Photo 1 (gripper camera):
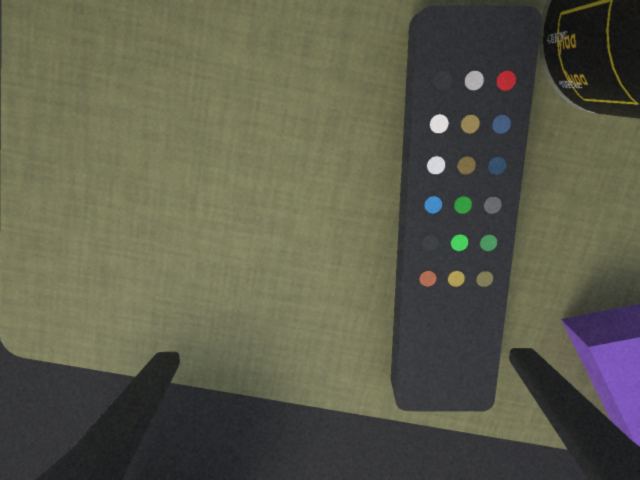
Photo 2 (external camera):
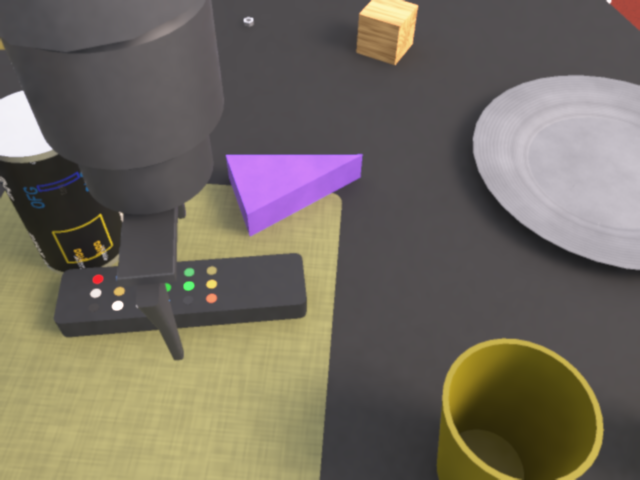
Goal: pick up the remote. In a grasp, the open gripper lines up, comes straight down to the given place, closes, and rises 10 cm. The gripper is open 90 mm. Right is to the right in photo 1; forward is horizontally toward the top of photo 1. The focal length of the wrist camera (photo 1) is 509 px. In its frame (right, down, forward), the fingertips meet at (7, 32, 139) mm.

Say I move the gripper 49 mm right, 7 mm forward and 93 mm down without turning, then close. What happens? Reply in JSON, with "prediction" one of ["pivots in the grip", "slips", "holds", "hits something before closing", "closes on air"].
{"prediction": "holds"}

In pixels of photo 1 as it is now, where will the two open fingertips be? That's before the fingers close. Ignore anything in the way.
(344, 234) and (548, 231)

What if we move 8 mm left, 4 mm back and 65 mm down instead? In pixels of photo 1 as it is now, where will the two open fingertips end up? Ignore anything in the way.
(203, 281) and (430, 278)

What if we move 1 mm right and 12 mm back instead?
(185, 394) and (507, 391)
